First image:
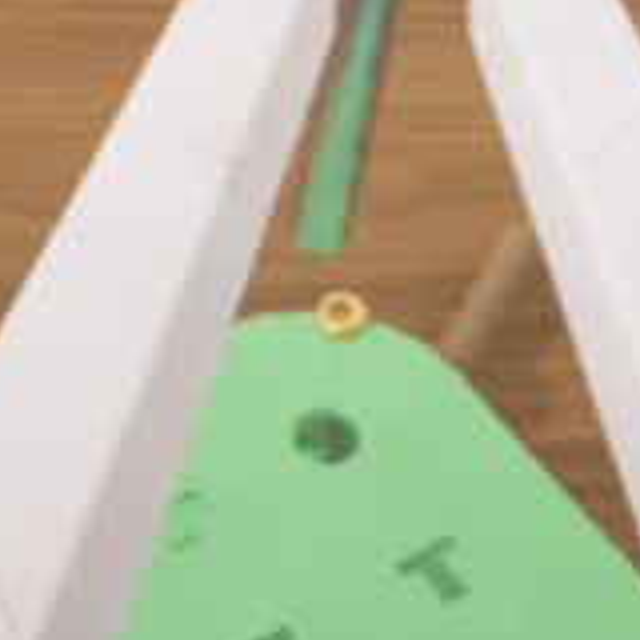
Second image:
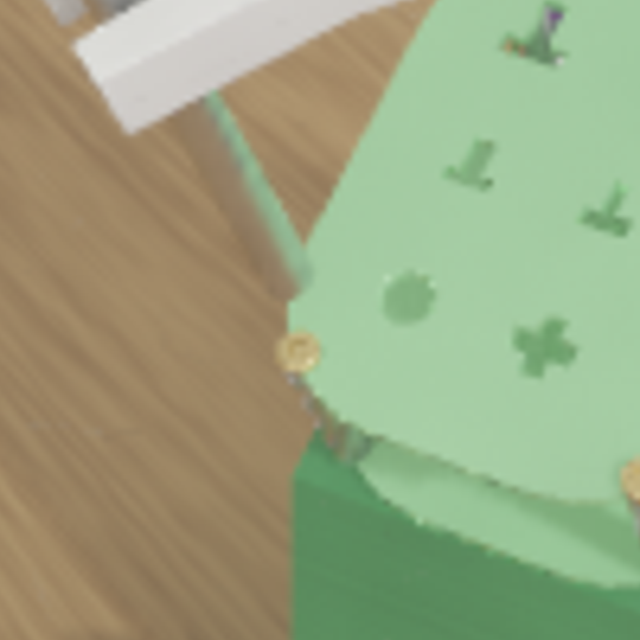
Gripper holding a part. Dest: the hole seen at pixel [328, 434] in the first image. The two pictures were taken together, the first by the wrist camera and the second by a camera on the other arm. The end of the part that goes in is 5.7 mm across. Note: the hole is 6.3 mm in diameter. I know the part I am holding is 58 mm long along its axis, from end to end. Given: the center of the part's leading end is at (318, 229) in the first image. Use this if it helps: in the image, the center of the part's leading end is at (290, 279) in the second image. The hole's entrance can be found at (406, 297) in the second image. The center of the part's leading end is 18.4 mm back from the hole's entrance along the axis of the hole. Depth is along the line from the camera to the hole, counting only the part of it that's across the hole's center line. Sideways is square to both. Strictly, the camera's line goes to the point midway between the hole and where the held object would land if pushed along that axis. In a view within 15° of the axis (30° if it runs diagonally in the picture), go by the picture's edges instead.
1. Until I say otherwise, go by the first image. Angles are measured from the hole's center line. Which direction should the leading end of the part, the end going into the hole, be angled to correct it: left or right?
right
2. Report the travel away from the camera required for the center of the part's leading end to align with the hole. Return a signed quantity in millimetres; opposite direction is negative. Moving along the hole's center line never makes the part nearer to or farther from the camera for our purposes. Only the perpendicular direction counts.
-10
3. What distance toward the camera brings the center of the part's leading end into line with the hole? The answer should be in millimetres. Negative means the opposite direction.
10
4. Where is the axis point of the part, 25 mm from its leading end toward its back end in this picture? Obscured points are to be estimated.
(358, 41)
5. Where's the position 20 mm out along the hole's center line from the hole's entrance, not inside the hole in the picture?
(322, 313)
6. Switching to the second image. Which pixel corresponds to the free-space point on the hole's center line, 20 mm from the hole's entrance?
(367, 216)
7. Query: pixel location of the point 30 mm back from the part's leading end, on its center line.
(195, 111)
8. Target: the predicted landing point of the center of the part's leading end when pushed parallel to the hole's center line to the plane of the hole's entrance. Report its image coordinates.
(330, 351)
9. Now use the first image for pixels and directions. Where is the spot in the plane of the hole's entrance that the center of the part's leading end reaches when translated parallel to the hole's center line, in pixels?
(323, 344)
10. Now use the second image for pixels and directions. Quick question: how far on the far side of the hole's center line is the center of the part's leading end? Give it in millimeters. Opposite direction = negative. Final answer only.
-2
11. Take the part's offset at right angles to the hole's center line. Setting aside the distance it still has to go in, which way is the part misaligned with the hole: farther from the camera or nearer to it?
Nearer
